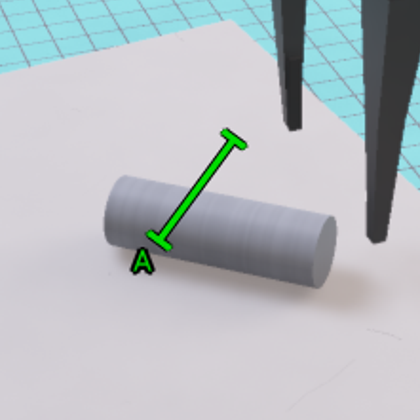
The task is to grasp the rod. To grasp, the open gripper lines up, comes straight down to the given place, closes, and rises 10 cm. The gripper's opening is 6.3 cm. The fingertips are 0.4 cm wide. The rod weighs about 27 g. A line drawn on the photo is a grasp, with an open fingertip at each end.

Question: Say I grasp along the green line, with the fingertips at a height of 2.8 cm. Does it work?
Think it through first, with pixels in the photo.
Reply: Open fingertips: (159, 240) and (233, 139)
Way in: clear.
Between the pads: nothing. They close 0.5 cm short of it.
Answer: No.
